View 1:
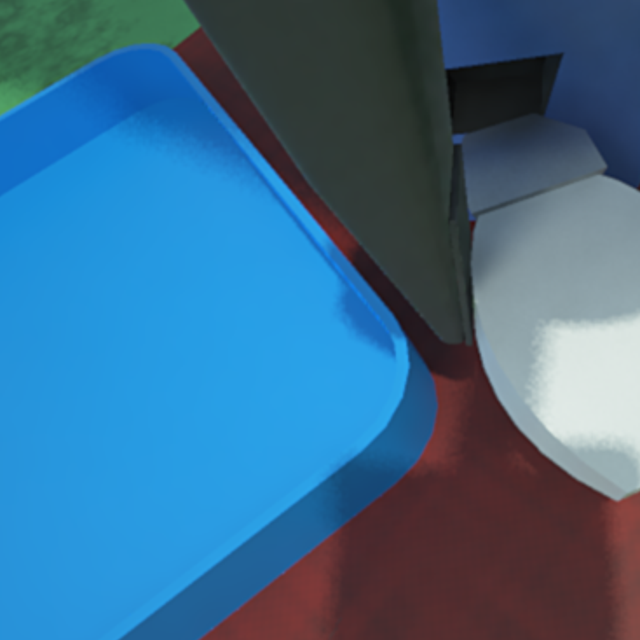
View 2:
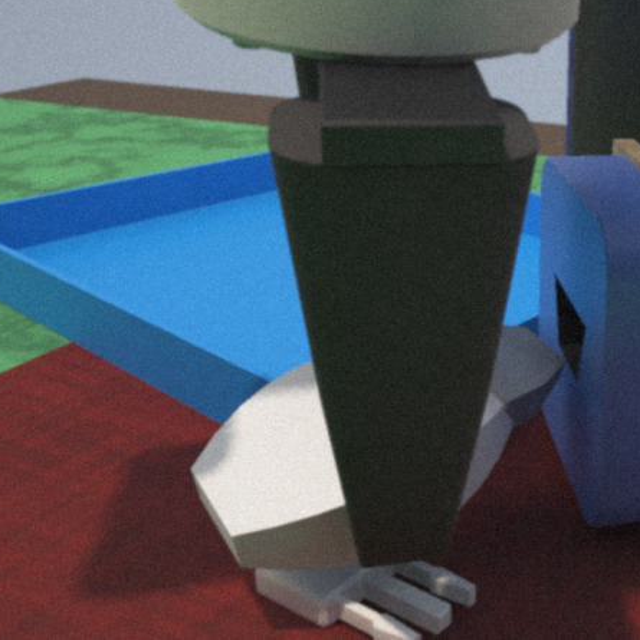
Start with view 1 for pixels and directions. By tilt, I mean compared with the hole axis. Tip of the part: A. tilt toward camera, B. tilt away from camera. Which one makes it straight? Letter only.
B
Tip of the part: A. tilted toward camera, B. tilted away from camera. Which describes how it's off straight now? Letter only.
A
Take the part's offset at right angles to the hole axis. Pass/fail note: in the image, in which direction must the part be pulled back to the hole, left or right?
Left
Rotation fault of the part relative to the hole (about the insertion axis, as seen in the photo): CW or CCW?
CW
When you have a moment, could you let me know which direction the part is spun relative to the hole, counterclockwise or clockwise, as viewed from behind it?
Clockwise
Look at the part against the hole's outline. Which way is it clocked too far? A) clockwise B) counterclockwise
A
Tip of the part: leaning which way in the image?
Left
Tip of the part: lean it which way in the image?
Right
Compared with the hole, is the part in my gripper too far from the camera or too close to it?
It's too far from the camera.
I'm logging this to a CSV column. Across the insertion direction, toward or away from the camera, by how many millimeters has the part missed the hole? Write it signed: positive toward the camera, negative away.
-5
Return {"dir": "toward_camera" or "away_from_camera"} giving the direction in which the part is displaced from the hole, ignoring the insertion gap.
{"dir": "away_from_camera"}
